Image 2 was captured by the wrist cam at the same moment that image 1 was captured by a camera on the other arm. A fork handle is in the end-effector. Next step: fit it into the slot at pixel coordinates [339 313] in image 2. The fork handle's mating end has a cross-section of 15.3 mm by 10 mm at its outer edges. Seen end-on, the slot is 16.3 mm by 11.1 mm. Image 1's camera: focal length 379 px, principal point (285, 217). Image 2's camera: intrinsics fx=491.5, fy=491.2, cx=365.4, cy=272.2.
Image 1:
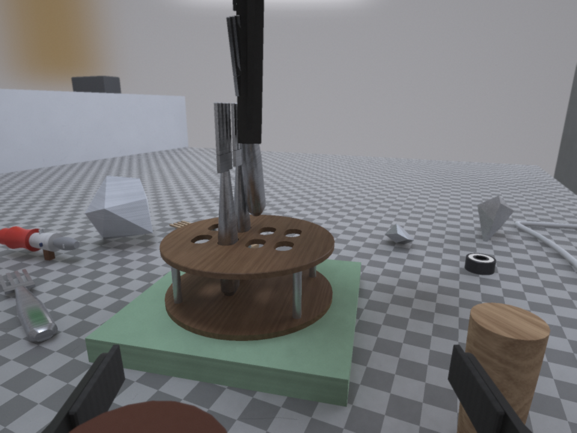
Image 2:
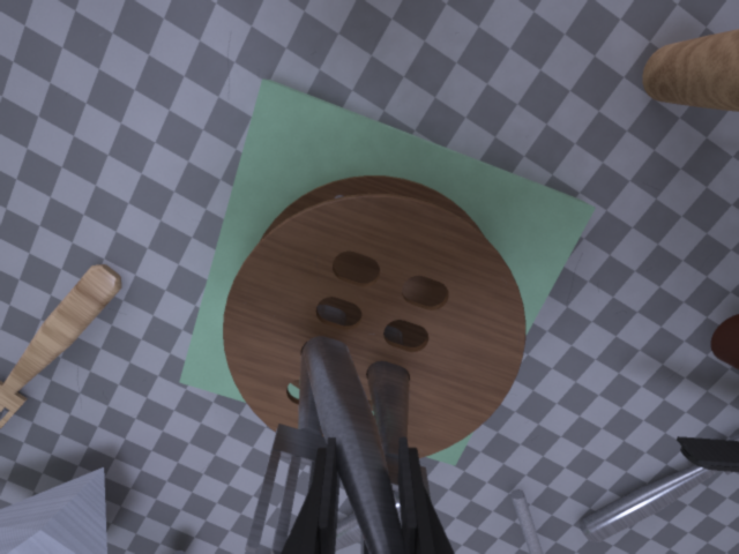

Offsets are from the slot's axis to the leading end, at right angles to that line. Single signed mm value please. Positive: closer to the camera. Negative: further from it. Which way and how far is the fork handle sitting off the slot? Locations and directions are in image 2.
-6.4

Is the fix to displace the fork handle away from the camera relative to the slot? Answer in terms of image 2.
No

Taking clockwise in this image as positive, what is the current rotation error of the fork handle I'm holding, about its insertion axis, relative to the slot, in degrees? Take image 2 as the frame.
+7°

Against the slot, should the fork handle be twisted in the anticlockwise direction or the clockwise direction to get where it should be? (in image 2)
anticlockwise

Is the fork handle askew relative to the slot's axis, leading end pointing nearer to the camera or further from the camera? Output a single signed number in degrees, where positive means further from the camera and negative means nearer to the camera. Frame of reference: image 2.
-3

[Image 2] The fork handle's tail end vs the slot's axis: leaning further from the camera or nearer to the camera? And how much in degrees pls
Further, 3°

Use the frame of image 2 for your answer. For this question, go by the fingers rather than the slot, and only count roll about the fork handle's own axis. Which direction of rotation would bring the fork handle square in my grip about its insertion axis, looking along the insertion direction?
Counterclockwise

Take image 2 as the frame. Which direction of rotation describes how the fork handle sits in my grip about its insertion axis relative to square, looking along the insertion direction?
Clockwise

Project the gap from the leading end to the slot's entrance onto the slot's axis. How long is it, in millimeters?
11.4 mm

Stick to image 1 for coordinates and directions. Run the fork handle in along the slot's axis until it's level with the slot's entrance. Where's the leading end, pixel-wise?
(257, 229)

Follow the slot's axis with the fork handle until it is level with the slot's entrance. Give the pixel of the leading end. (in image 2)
(326, 329)

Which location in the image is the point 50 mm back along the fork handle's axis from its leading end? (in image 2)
(359, 459)

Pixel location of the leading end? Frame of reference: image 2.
(324, 344)

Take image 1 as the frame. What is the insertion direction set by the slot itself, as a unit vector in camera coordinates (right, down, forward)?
[0.00, 0.96, 0.28]

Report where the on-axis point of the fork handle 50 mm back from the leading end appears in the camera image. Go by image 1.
(249, 140)

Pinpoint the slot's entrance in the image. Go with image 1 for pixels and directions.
(266, 230)

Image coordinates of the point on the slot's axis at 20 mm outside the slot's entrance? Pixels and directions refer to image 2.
(335, 342)

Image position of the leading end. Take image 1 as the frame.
(257, 212)

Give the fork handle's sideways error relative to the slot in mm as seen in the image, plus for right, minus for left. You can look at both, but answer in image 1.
-6.1 mm

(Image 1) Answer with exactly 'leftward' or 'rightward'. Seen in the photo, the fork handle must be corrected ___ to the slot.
rightward
